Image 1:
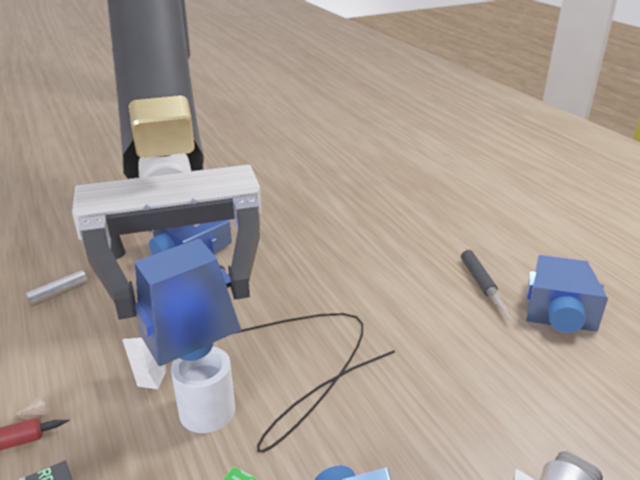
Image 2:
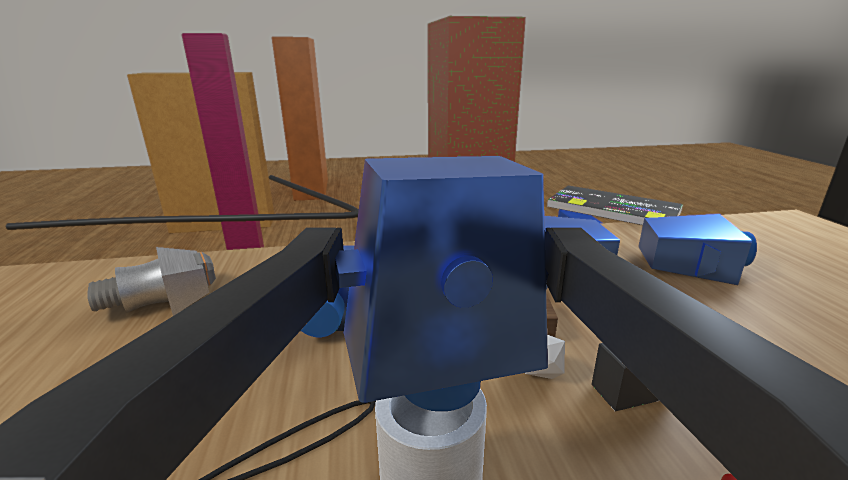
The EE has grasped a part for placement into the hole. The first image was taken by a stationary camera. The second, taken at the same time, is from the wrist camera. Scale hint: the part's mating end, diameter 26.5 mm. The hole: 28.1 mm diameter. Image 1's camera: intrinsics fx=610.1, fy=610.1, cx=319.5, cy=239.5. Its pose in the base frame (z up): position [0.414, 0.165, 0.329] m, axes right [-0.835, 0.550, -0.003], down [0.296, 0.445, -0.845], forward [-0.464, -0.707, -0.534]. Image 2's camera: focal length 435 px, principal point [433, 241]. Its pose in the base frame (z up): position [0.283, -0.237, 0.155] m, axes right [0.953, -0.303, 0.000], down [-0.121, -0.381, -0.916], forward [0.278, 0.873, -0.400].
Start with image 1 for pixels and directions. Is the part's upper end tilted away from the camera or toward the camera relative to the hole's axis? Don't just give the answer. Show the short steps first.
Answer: If it were straight, the part would be seen about 49° from end-on
It's seen about 47° from end-on
Its upper end leans 49 - 47 = 2° toward the camera, so its tip points away from the camera
So: toward
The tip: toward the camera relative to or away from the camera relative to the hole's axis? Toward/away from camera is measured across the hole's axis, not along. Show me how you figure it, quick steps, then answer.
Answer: Image 1: tip at [193, 346], hole at [200, 365]
Image 2: tip at [439, 383], hole at [431, 402]
Let g be the gap along the axis, d the offset away from image 1's camera, and s the offset to the right in image 1
s ≈ -2.8 mm
In image 1 it looks 12.5 mm out along the axis: 0.73 g + 0.68 d = 12.5
In image 2 it looks 5.7 mm out along the axis: 0.72 g - 0.69 d + 0.01 s = 5.7
Solving: g = 12.6 mm, d = 4.9 mm
So: away
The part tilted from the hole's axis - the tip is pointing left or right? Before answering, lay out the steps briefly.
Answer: Tip at [193, 346]
50 mm back along its center line: [181, 287]
If it were straight, that would be at [184, 285]
The difference has a component of 3.1 px left
At about 1.68 px/mm, that's 3.1 / 1.68 = 1.8 mm
Its upper end leans asin(1.8 / 50) = 2° that way, so its tip points right
So: right
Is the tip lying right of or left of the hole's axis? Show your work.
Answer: Tip at [193, 346], hole at [200, 365]
Gap along the axis ≈ 12.6 mm
Pushed straight in, it lands at [195, 361]
Its miss has a component of 4.3 px left
Scale that way ≈ 1.55 px/mm
Offset = 4.3 / 1.55 = 2.8 mm
So: left
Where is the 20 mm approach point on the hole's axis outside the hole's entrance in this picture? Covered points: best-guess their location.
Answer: [197, 342]
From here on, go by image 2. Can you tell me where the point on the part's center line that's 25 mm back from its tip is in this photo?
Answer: [442, 316]
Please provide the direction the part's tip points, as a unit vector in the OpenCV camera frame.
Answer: [-0.04, 0.93, 0.36]
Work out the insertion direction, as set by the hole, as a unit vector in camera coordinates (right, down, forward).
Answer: [0.00, 0.92, 0.40]
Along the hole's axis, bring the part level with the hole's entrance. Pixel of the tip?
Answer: [439, 412]
